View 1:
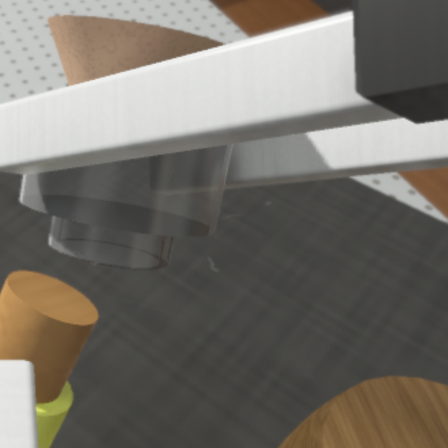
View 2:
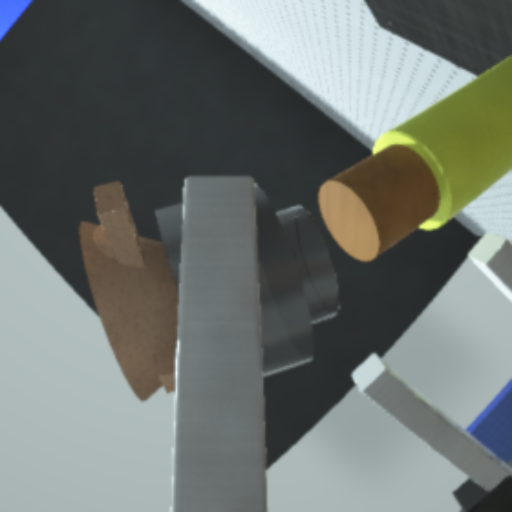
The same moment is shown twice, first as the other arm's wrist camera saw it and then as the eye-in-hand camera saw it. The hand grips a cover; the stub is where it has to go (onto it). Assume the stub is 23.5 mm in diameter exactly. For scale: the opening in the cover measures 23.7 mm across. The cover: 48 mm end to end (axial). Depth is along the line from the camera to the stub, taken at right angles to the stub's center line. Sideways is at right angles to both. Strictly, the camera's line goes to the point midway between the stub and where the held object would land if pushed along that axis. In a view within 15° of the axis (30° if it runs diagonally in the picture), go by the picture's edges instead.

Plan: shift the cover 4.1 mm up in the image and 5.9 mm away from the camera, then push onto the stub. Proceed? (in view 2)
Not yet. Tilt the cover's back end 13 degrees down in the image and 10 degrees toward the camera, pivoting on its leading end. Then make that move, and guide it straight on.
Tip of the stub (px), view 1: (52, 296)
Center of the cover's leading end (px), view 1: (108, 253)
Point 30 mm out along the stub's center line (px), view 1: (105, 184)
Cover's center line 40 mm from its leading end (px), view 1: (139, 75)
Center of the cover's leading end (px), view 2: (316, 260)
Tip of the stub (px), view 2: (347, 221)
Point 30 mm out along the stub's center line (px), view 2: (250, 279)
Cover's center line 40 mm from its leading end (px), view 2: (149, 310)
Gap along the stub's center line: 15.7 mm
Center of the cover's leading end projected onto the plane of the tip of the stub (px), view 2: (365, 229)
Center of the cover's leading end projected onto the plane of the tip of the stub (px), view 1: (80, 310)
